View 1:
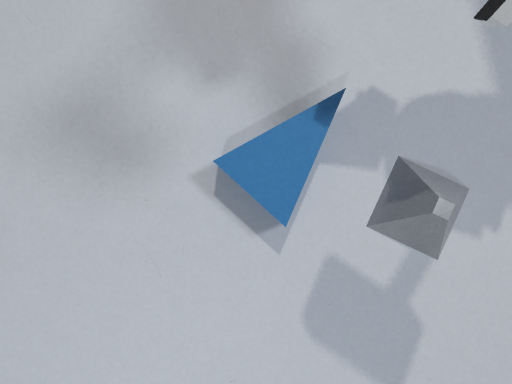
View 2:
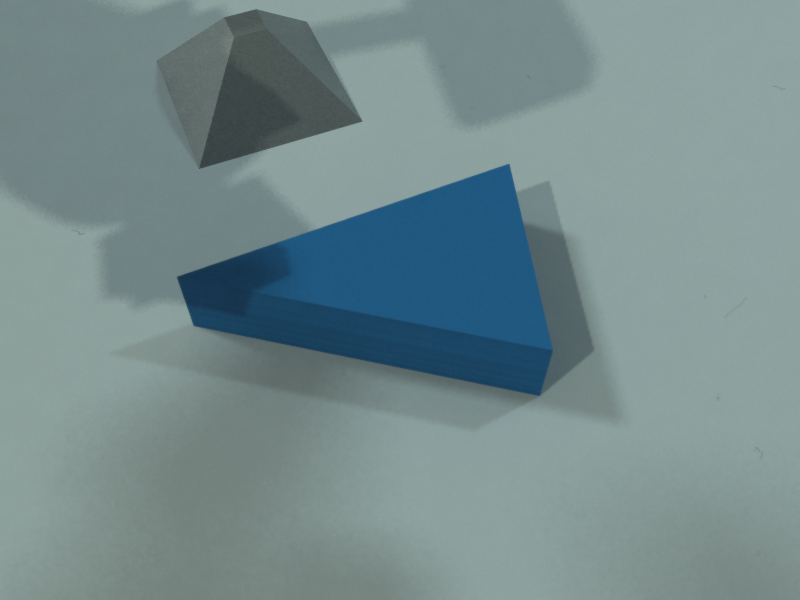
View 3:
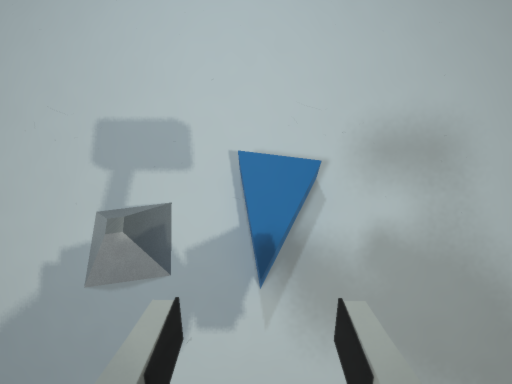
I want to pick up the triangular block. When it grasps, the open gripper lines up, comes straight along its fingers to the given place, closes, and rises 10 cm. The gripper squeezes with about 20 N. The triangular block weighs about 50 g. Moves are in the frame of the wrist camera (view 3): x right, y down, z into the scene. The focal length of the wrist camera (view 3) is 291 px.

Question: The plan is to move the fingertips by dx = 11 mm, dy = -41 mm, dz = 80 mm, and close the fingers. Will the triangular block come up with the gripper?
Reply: No

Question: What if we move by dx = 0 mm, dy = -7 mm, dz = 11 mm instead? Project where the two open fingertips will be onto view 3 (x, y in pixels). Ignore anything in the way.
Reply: (188, 288) and (327, 289)

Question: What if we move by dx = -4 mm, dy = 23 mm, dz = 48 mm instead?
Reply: (197, 321) and (301, 322)

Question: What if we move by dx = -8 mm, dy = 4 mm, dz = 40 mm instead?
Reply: (185, 289) and (295, 290)

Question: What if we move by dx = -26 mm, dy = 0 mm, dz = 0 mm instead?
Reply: (104, 318) and (258, 319)

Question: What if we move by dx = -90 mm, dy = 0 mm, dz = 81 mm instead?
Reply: (68, 261) and (152, 261)
